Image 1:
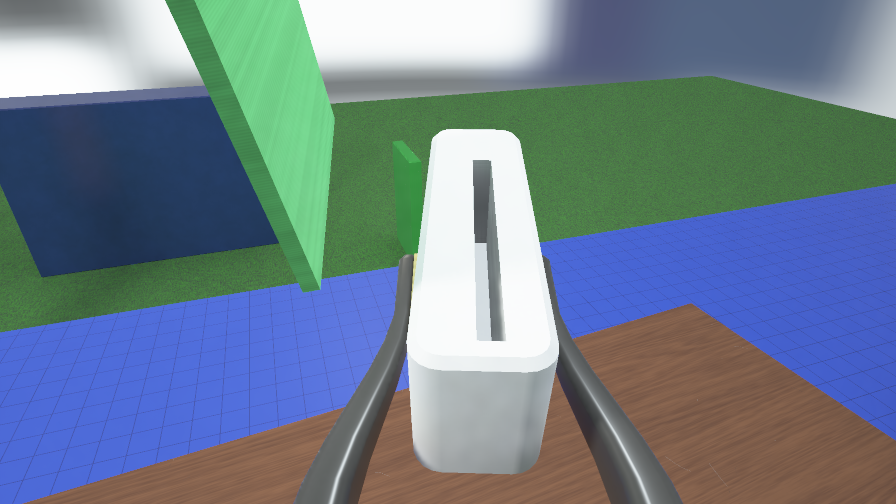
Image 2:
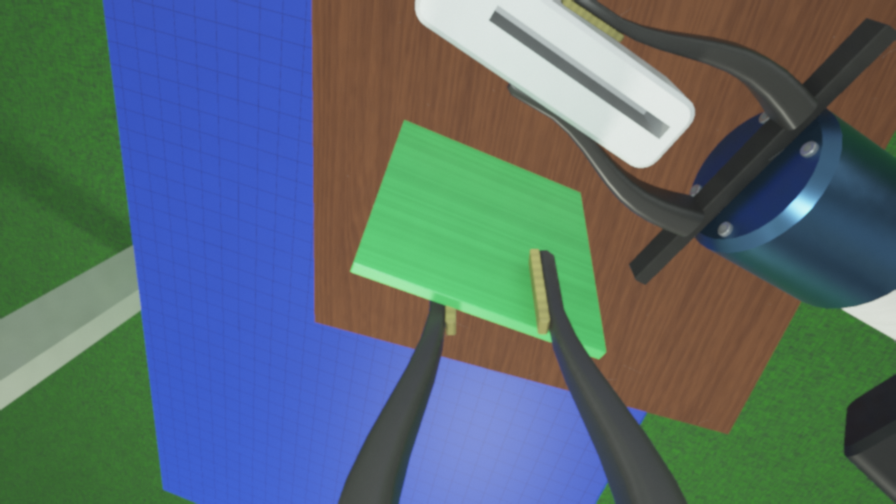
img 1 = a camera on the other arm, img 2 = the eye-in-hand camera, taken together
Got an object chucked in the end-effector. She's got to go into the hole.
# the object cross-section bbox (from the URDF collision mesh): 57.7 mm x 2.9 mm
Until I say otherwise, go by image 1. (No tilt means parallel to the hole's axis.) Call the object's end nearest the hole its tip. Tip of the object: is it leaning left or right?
Right.

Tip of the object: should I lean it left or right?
Left.

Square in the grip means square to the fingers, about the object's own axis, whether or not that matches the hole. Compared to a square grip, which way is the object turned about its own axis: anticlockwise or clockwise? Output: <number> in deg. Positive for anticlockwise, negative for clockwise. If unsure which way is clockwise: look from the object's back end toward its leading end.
-24

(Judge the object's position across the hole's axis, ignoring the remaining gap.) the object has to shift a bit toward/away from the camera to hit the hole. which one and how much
toward, 11.2 mm

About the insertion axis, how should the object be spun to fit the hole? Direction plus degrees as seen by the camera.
CW 8°

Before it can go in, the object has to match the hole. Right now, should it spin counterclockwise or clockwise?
clockwise

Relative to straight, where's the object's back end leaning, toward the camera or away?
It's leaning toward the camera.

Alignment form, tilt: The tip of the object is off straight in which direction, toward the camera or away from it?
The tip is off straight by 6° away from the camera.

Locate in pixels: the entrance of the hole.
(485, 229)

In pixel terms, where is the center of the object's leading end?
(322, 188)

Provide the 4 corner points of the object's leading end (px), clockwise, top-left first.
(323, 121), (334, 119), (320, 290), (303, 293)

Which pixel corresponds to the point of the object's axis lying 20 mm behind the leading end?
(289, 97)

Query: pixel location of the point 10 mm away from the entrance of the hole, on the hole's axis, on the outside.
(488, 184)

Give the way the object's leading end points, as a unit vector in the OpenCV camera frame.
[0.13, 0.72, 0.68]

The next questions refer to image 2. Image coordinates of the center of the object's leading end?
(493, 160)

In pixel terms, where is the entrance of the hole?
(582, 75)

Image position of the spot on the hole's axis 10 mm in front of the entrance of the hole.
(585, 83)

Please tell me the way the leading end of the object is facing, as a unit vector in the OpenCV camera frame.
[0.10, -0.65, 0.75]

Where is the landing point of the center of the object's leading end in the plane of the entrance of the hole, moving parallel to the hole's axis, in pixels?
(494, 155)

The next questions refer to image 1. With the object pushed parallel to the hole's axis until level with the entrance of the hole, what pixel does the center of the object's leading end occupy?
(325, 207)

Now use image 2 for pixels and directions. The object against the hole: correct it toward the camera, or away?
toward the camera

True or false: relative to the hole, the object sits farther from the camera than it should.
True
